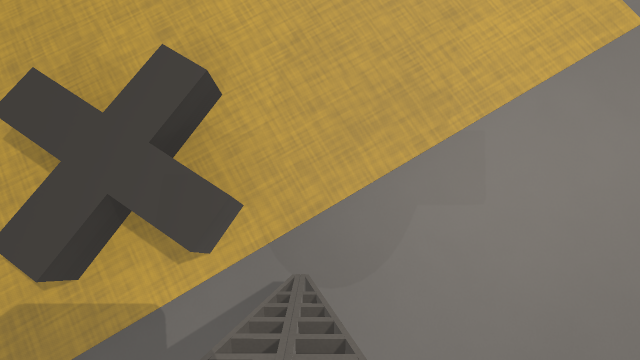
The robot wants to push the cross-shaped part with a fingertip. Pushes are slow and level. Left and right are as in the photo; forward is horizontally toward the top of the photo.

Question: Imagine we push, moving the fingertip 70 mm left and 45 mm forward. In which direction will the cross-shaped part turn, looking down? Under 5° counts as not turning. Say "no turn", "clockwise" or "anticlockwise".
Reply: no turn
